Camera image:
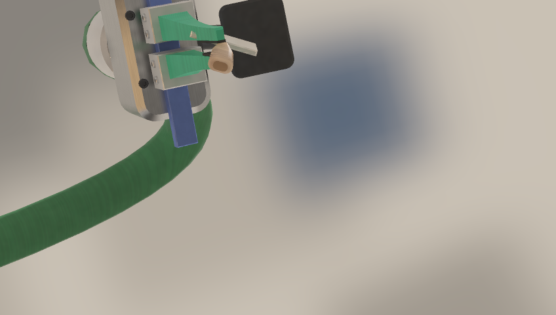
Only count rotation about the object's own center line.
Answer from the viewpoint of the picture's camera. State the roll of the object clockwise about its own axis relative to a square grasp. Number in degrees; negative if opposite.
26
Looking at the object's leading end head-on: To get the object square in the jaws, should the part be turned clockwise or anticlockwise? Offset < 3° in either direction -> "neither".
Anticlockwise
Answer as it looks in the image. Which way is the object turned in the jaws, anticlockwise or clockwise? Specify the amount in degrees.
Clockwise, 26°
